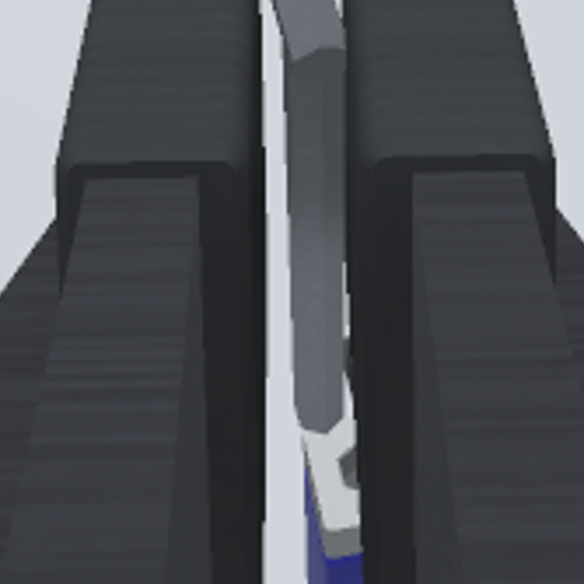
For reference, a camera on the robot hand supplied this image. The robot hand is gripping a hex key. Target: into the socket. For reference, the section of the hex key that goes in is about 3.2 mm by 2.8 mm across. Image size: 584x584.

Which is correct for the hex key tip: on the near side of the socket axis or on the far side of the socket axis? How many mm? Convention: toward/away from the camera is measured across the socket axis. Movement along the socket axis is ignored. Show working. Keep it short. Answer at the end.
Tip at (319, 412), socket at (365, 468)
Gap along the axis ≈ 7.9 mm
Pushed straight in, it lands at (319, 462)
Its miss has a component of 5.1 px to the far side
Scale that way ≈ 14.54 px/mm
Offset = 5.1 / 14.54 = 0.4 mm
=> Far side, 0.4 mm
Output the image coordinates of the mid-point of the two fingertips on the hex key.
(302, 75)
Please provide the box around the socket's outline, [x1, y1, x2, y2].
[339, 443, 390, 492]
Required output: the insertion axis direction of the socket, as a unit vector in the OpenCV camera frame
[0.03, 0.56, 0.83]
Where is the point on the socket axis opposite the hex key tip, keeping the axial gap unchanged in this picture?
(366, 418)
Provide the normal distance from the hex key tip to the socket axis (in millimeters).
3.0 mm
